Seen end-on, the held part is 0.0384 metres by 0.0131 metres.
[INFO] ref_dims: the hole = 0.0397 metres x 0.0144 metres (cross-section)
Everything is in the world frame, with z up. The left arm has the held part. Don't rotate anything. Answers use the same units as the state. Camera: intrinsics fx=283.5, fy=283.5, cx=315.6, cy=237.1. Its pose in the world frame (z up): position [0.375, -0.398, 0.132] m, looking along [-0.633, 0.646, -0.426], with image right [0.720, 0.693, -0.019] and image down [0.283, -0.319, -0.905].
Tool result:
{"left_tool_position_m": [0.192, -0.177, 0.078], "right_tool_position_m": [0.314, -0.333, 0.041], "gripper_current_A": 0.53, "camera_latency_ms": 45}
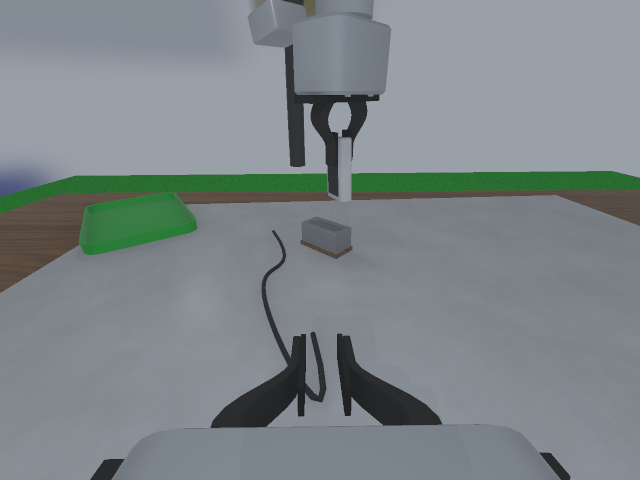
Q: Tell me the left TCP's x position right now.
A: 0.192 m

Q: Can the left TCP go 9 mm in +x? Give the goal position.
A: [0.201, -0.177, 0.078]

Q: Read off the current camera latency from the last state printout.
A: 45 ms
